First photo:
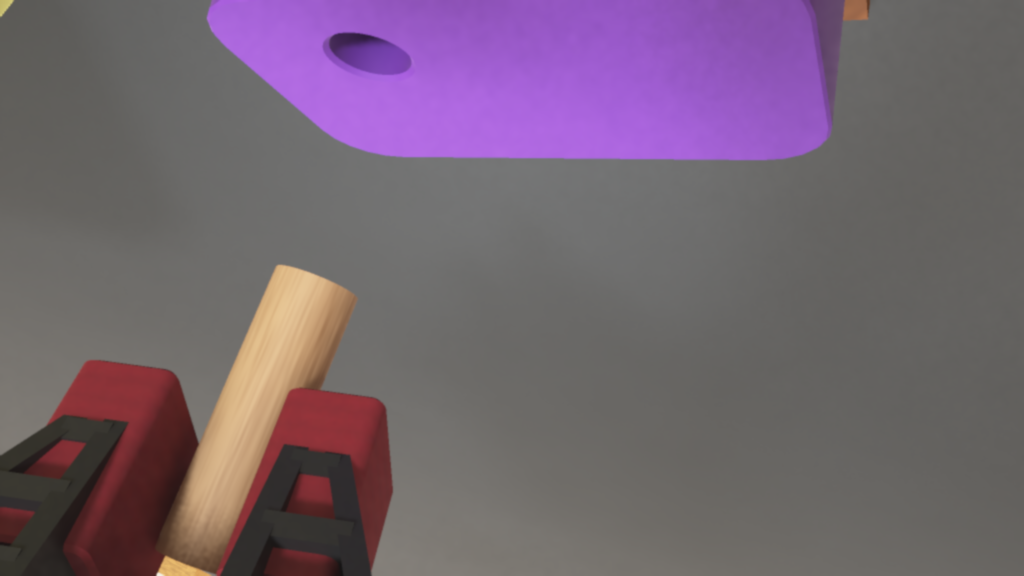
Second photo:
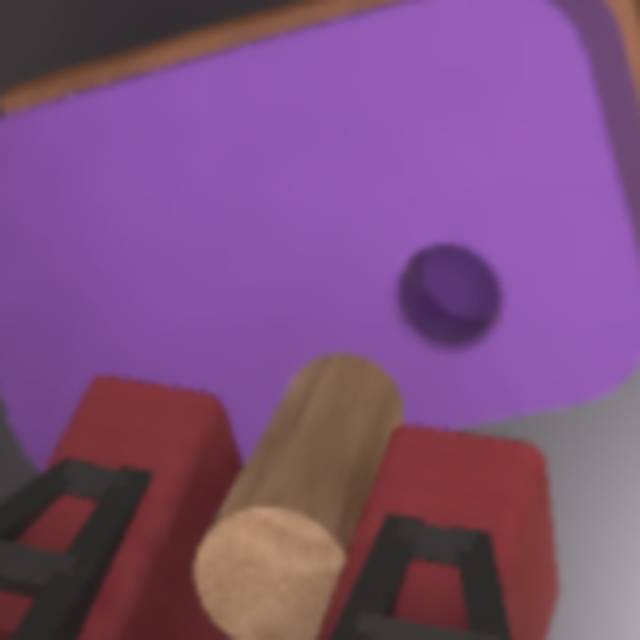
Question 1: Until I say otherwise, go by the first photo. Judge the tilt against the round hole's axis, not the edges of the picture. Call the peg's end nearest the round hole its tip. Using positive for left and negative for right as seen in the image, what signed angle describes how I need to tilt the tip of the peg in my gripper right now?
8.8°

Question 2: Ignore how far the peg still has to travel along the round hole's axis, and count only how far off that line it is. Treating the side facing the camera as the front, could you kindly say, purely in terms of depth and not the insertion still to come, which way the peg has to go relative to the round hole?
Toward the back

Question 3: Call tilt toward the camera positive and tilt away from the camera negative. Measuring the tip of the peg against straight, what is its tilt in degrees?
+4.2°

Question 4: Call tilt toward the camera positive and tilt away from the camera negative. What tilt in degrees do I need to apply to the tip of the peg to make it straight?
-4.2°
